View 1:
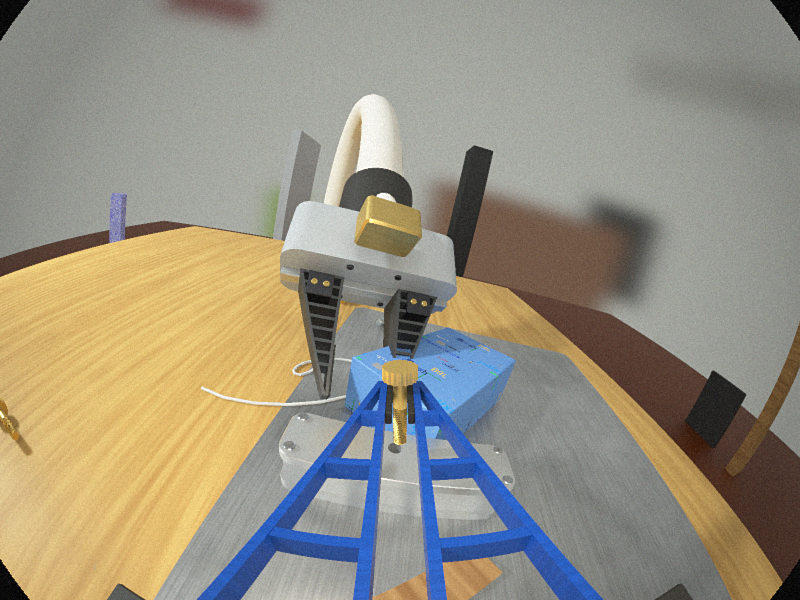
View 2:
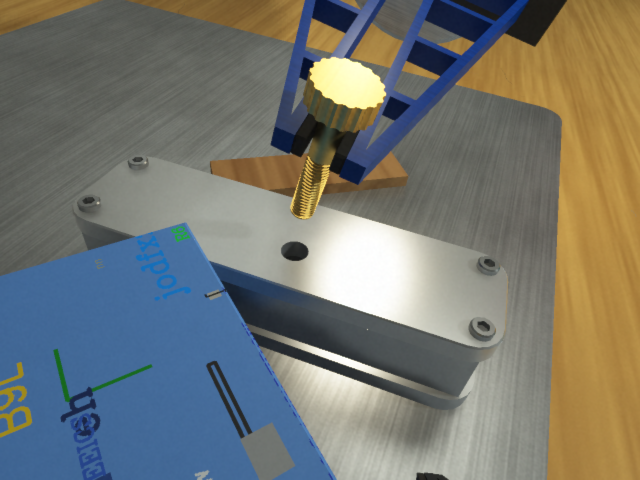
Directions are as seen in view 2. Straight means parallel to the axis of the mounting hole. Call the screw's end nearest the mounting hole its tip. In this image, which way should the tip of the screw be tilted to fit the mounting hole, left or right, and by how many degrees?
Right, 10 degrees
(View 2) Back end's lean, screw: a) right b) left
a
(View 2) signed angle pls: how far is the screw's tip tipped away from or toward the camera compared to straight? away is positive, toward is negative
+10°
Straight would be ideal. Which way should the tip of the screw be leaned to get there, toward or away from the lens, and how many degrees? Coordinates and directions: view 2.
Toward the lens, 10°
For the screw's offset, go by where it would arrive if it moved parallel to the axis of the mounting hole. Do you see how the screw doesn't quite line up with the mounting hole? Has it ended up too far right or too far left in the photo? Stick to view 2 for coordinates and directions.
It's ended up too far right.
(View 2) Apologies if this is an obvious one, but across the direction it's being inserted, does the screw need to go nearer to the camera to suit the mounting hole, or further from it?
nearer
